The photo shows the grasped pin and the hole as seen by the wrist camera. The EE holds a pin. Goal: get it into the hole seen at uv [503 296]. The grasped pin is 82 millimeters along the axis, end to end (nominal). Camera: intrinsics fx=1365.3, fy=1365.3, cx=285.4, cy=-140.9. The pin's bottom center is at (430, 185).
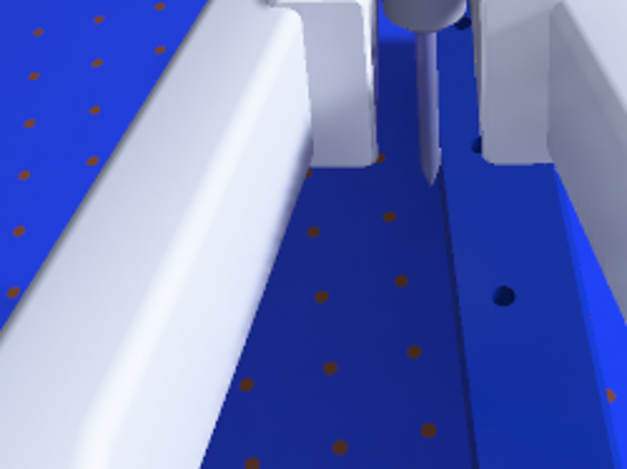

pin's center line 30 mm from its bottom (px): (424, 8)
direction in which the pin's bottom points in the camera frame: [0.08, 0.86, 0.51]
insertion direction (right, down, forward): [0.20, 0.79, 0.58]
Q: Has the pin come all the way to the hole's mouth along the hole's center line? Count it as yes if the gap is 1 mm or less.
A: no
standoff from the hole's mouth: 6.3 mm
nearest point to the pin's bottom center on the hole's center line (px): (498, 266)
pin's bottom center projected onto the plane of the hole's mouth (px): (437, 214)
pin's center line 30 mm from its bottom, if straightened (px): (397, 27)
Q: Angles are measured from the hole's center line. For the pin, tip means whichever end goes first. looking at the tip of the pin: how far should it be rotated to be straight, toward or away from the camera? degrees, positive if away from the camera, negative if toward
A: +5°
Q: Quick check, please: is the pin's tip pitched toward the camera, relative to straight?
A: Yes
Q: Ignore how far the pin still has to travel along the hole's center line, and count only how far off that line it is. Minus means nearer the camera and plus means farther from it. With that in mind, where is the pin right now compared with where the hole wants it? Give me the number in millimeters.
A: +14.8 mm
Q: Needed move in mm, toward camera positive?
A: 14.8 mm
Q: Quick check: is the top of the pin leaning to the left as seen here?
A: No.
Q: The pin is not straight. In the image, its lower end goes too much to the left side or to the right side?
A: left
